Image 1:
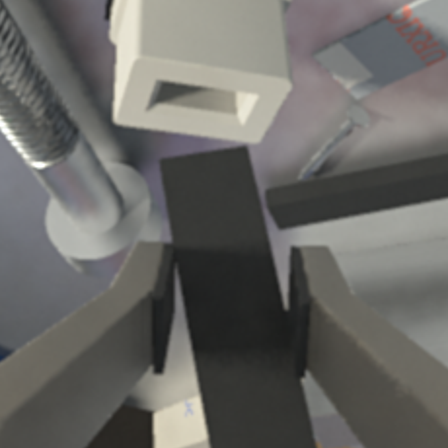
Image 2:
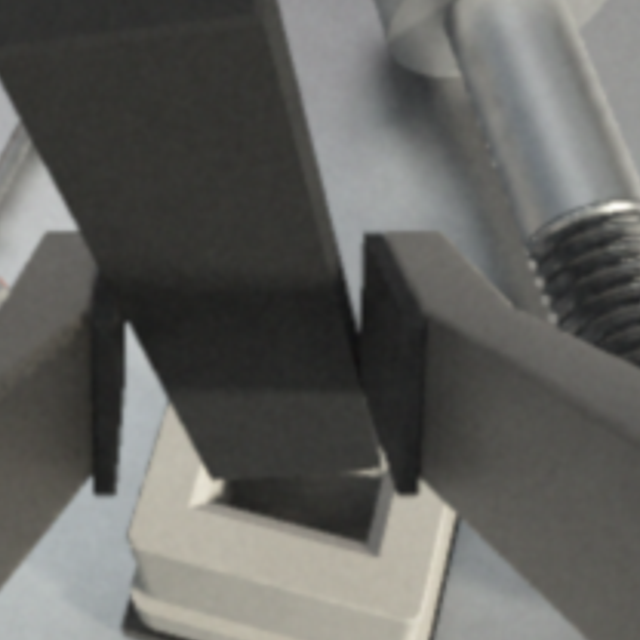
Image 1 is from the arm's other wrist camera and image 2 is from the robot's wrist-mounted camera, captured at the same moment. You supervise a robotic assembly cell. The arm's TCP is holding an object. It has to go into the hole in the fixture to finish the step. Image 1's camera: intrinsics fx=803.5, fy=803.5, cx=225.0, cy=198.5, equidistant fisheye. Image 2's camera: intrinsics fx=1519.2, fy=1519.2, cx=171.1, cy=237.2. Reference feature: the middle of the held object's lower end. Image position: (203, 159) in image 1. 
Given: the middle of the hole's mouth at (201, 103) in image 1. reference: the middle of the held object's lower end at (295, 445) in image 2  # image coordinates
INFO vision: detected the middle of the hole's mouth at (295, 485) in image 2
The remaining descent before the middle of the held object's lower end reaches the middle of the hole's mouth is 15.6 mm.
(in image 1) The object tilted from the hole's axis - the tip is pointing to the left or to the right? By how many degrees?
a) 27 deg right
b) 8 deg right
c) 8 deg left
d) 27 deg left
c
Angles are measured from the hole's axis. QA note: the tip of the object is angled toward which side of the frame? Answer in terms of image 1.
Left
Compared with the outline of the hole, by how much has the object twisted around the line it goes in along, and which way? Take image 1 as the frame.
Anticlockwise, 16°.
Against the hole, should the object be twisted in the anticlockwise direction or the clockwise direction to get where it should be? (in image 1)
clockwise
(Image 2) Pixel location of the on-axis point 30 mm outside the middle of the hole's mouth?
(295, 401)
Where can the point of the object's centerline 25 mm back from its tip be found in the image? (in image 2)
(259, 351)
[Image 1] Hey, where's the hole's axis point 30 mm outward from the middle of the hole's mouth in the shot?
(205, 216)
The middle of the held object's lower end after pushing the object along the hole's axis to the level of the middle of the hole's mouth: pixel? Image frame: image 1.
(201, 103)
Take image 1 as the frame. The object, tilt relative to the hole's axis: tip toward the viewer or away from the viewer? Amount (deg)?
toward, 4 deg
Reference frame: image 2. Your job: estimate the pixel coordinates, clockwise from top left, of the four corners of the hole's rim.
(224, 432), (384, 473), (367, 540), (205, 497)
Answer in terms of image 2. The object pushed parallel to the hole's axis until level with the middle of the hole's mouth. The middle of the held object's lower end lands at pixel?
(294, 486)
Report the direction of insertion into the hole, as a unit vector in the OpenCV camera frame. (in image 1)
[-0.04, -0.85, 0.52]
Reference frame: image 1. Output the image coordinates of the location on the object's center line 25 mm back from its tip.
(224, 262)
